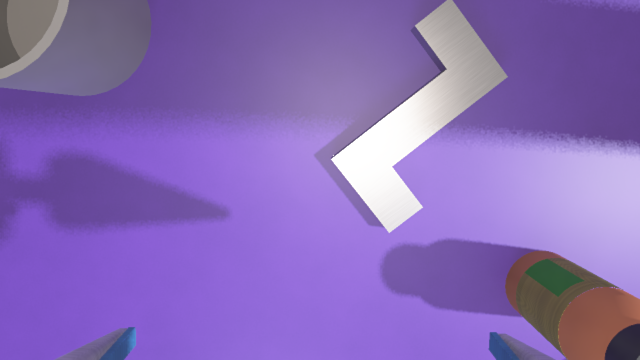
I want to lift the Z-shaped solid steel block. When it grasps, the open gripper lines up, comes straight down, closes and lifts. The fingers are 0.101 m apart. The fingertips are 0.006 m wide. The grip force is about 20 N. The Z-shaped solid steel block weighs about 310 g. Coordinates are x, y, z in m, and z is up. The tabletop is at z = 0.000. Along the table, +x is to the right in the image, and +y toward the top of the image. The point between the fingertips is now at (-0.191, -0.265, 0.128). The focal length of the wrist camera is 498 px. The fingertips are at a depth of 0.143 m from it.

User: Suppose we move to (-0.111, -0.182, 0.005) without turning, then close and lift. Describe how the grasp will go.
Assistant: It's held firmly, and lifts cleanly.
